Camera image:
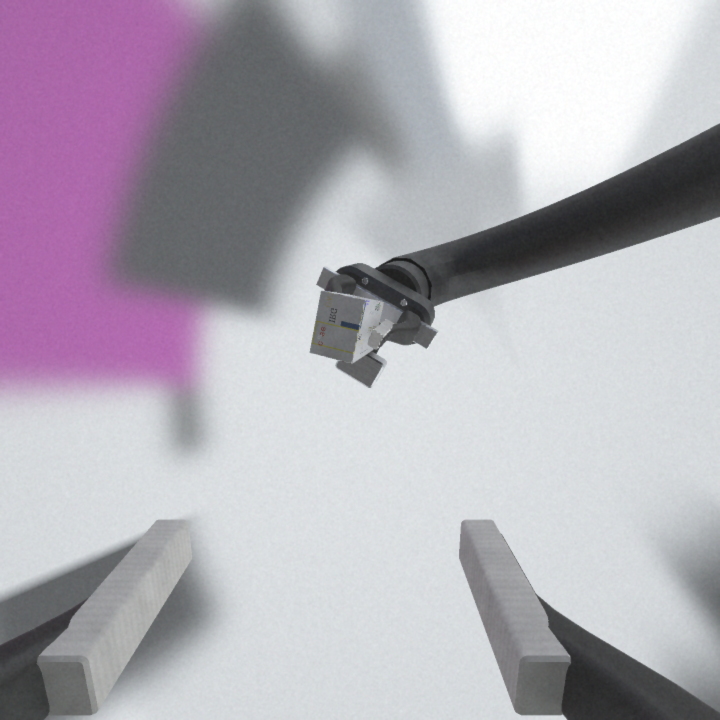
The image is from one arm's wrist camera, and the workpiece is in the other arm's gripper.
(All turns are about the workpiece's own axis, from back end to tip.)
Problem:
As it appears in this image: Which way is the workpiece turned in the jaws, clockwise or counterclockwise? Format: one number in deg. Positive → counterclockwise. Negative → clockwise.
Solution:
17.1

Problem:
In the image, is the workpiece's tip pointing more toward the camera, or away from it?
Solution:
toward

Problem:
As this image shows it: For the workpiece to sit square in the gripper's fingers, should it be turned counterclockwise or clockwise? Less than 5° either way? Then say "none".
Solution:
clockwise
